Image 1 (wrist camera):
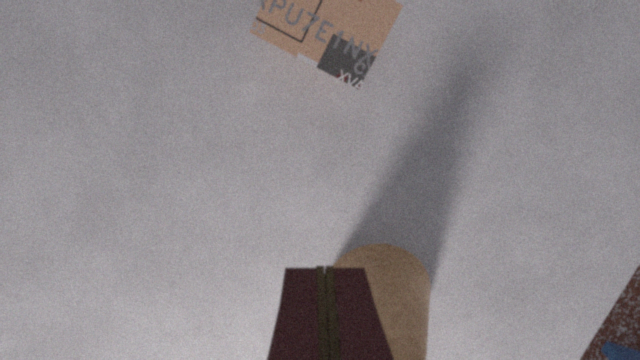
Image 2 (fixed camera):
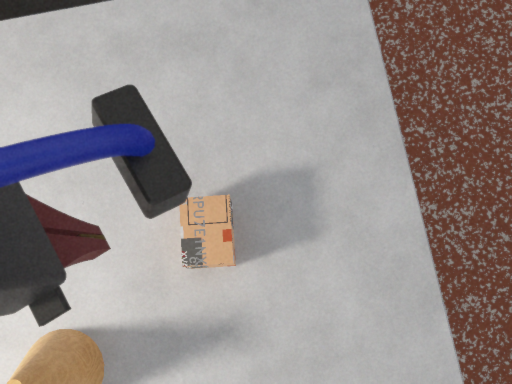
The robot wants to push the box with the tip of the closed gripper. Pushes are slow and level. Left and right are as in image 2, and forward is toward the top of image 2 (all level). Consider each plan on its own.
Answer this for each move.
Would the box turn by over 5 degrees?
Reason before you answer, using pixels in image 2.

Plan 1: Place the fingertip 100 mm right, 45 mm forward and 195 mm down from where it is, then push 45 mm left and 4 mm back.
Center of mass: [208, 233]
Path: [254, 216] to [209, 220]
Looking along the push, its line passes 14 mm right of the center of mass.
Pushing on the right turns it counterclockwise.
Answer: Yes

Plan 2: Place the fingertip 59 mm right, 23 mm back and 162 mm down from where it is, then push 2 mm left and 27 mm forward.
Center of mass: [208, 233]
Path: [209, 284] to [208, 255]
The line of the push goes through the center of mass.
That leaves almost no lever to turn it.
Answer: No

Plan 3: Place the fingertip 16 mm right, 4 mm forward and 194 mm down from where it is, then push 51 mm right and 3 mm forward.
Center of mass: [208, 233]
Path: [168, 257] to [221, 254]
Looking along the push, its line passes 20 mm right of the center of mass.
Pushing on the right turns it counterclockwise.
Answer: Yes

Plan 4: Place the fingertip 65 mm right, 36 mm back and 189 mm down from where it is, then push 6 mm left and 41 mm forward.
Center of mass: [208, 233]
Path: [218, 299] to [212, 256]
The line of the push goes through the center of mass.
That leaves almost no lever to turn it.
Answer: No
